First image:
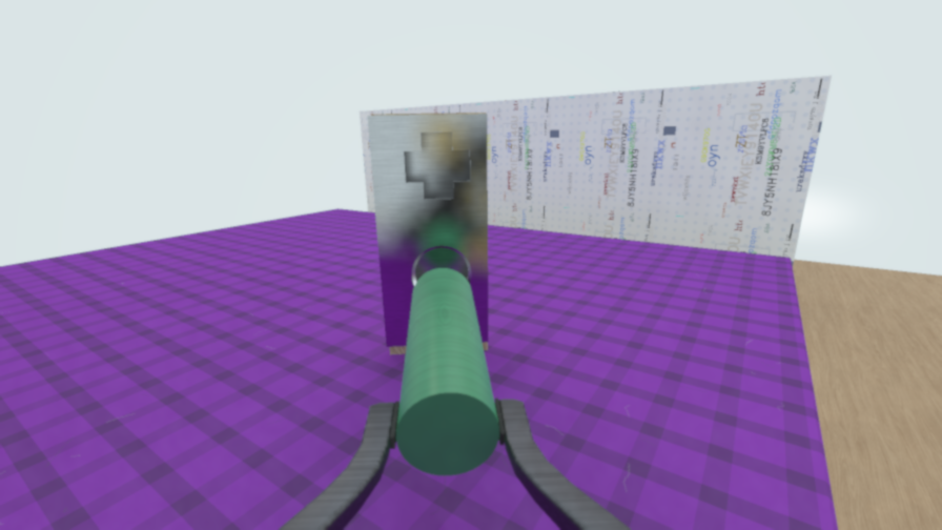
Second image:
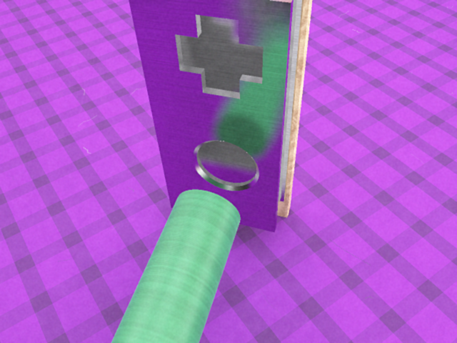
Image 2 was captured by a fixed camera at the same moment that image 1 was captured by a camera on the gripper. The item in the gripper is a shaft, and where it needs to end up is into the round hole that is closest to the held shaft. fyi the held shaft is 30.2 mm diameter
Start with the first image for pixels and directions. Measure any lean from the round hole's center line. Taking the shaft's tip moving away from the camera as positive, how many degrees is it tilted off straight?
-3°
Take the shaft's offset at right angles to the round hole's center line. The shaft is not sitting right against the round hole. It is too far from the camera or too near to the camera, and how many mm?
Too far from the camera, by 3.2 mm.
